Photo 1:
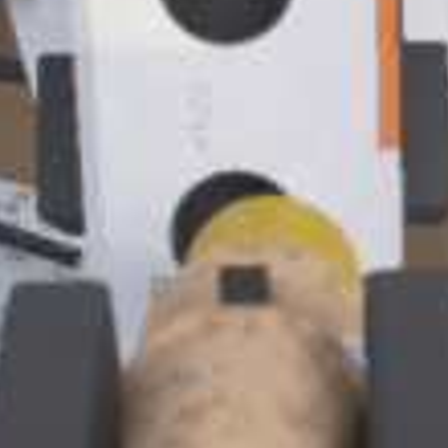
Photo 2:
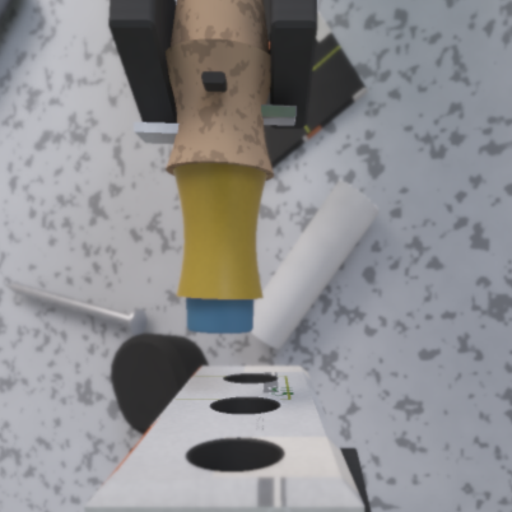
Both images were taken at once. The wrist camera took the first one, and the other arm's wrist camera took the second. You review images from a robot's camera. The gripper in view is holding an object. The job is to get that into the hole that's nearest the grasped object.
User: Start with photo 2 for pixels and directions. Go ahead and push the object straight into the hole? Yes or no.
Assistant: No. Move the object 4.1 mm right and 0.9 mm farther from the camera. Then push it straight in.
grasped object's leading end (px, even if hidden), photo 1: (276, 263)
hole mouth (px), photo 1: (236, 236)
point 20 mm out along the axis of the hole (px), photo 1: (226, 303)
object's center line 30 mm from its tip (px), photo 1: (253, 390)
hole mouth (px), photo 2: (245, 405)
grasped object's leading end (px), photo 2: (220, 329)
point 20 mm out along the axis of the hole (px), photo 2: (243, 289)
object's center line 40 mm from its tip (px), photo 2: (220, 52)
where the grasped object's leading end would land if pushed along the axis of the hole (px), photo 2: (222, 406)
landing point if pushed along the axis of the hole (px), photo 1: (278, 221)
